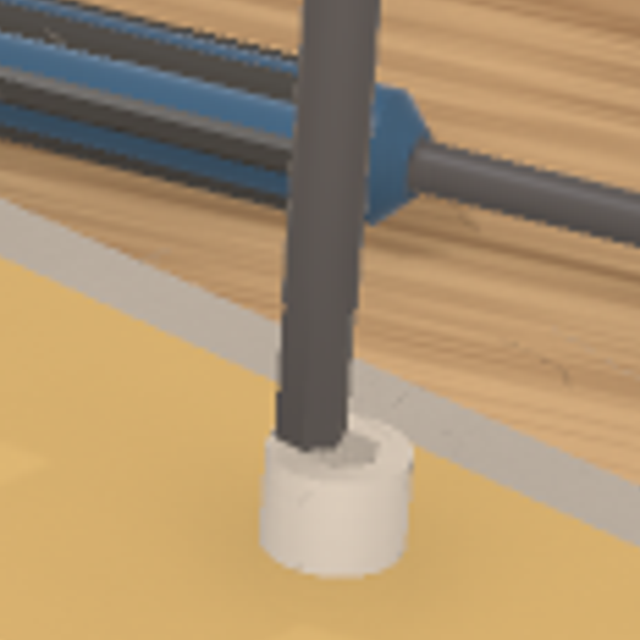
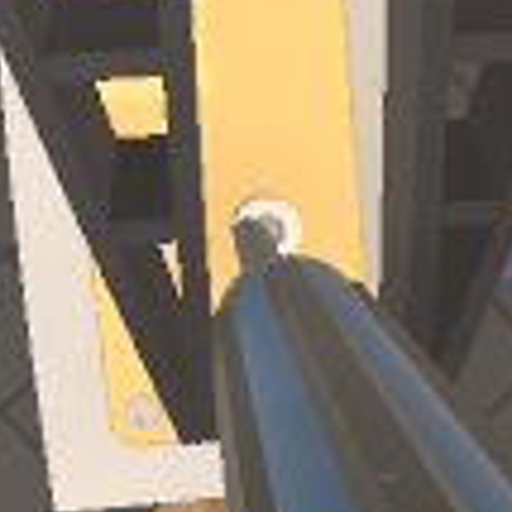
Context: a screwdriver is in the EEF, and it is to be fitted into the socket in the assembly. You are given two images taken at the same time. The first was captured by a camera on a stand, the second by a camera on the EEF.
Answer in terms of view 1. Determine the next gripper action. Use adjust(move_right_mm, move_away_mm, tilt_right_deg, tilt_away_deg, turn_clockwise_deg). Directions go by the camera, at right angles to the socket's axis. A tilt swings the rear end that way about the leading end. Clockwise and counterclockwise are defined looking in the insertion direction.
adjust(2.0, 2.0, 0, 1, -2)

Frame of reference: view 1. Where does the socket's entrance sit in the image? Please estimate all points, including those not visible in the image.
(340, 448)

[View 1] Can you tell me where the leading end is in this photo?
(310, 436)

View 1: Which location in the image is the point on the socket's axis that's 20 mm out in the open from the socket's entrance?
(362, 177)

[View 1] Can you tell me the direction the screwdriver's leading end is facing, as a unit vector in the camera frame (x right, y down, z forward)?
[-0.10, 0.89, 0.45]

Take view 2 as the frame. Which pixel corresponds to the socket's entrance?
(267, 231)

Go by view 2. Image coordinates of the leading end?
(248, 232)

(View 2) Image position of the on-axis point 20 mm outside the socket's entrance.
(280, 251)

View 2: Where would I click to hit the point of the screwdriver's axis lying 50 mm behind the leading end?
(276, 297)

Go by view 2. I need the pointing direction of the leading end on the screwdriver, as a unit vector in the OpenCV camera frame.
[-0.10, -0.17, 0.98]

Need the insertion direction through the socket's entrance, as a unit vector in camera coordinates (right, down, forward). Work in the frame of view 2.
[-0.11, -0.17, 0.98]

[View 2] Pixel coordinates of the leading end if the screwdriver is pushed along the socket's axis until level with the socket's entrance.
(247, 230)

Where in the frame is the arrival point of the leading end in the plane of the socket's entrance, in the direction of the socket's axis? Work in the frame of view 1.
(308, 460)

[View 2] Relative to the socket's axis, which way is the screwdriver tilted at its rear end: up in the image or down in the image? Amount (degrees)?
0 deg
